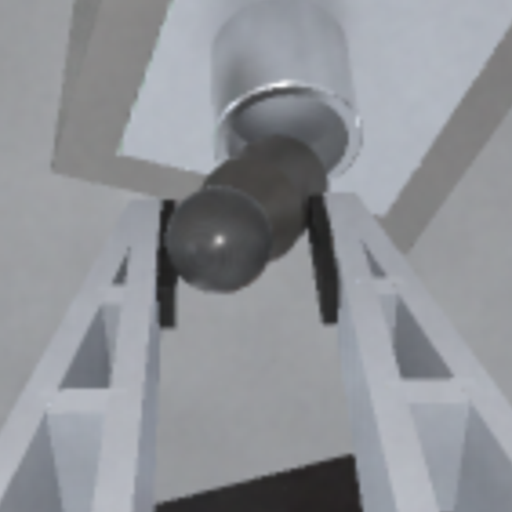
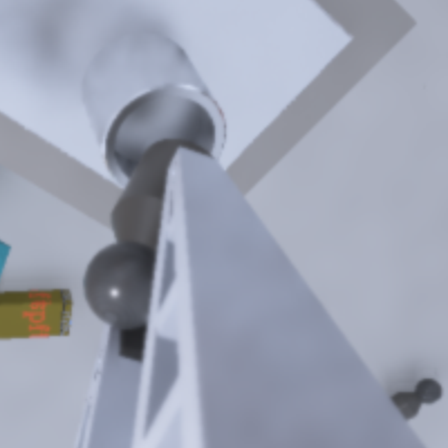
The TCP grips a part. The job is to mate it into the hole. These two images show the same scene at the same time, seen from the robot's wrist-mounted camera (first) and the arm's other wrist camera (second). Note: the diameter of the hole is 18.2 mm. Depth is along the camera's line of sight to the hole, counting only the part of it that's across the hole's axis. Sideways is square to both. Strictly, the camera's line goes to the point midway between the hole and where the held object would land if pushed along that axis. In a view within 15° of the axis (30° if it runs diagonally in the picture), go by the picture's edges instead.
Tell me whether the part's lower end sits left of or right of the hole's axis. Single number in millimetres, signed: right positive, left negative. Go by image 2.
1
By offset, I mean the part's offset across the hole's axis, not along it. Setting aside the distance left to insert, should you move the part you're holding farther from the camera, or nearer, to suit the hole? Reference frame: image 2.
Nearer
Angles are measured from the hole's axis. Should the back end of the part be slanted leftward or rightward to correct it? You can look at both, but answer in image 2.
It should be slanted rightward.
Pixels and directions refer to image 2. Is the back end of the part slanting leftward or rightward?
It slants leftward.
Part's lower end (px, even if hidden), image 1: (279, 183)
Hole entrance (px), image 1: (287, 143)
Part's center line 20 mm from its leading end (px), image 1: (237, 223)
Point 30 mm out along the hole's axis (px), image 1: (302, 297)
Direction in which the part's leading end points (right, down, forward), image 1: [0.35, -0.32, 0.88]
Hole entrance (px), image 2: (165, 143)
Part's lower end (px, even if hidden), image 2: (183, 172)
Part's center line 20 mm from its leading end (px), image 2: (143, 252)
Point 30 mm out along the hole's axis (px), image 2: (215, 246)
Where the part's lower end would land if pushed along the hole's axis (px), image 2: (173, 152)
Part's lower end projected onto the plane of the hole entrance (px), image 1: (277, 154)
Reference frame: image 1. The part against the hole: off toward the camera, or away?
away
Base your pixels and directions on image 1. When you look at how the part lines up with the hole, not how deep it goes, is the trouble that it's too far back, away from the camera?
Yes
